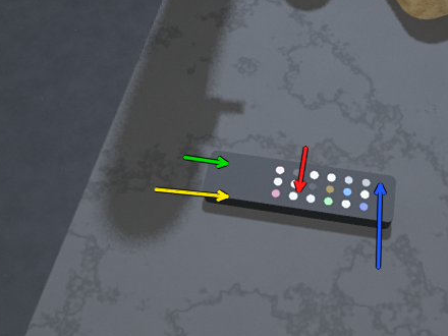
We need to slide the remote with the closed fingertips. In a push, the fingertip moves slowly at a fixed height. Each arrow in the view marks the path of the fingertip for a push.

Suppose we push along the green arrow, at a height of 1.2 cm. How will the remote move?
It slides along with almost no turn.
